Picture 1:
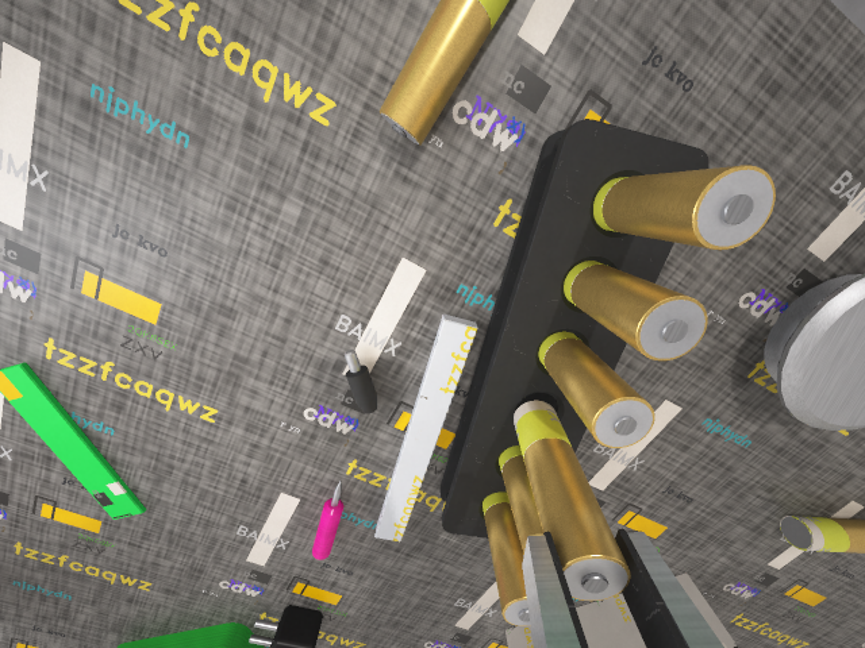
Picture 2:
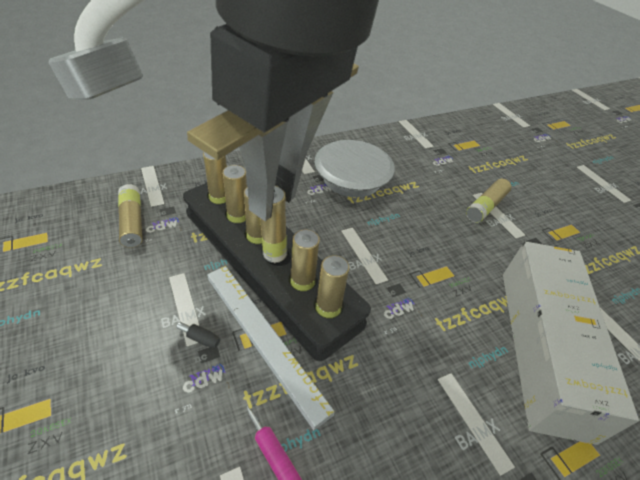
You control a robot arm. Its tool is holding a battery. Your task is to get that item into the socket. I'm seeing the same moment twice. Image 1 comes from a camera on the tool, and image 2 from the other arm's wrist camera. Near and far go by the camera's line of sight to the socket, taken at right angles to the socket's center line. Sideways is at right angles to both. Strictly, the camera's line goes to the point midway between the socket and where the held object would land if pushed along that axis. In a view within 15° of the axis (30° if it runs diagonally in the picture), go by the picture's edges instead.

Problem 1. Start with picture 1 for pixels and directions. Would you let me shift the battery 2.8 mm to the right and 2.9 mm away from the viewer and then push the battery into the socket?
No. Swing the battery's rear end 4° to the right, pivoting on its leading end. Then make that move, and guide it straight in.

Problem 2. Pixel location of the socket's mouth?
[539, 412]

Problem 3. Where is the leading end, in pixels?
[534, 417]

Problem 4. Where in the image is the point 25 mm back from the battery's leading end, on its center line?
[550, 460]

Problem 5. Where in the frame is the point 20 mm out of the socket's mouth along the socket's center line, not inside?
[555, 443]

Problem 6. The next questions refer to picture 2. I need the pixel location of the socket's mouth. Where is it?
[279, 255]

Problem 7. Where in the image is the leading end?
[275, 253]

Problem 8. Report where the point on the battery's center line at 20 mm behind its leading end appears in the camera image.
[274, 237]

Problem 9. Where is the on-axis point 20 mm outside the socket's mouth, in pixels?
[279, 238]

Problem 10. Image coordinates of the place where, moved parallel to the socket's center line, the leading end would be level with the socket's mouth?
[275, 257]

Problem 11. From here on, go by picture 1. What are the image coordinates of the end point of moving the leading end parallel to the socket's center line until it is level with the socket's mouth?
[530, 410]
